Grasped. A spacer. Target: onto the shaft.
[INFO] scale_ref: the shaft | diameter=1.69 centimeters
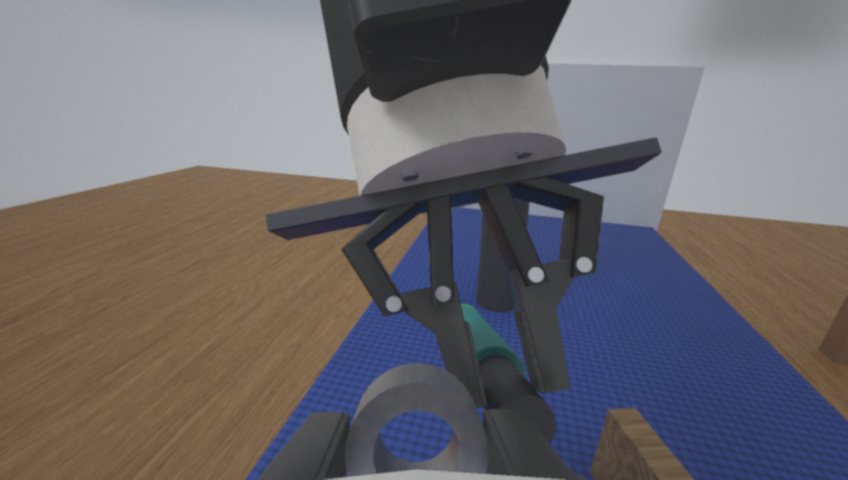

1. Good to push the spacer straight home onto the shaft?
Not yet. Shift the spacer 26.3 mm right and 14.3 mm farther from the camera. Then guide it straight on.
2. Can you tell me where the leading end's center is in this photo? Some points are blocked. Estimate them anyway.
(416, 424)
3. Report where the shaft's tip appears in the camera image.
(525, 426)
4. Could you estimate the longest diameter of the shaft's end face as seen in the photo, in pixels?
63 px
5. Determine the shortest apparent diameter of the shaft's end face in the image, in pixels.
61 px
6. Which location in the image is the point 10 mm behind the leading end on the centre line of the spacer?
(416, 446)
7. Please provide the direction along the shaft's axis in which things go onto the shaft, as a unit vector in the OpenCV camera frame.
[-0.02, 0.01, 1.00]
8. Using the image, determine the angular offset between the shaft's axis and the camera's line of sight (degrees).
30°
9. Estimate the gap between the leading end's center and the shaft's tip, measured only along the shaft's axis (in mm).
9.7 mm
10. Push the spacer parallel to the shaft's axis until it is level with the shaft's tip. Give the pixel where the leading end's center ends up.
(416, 406)
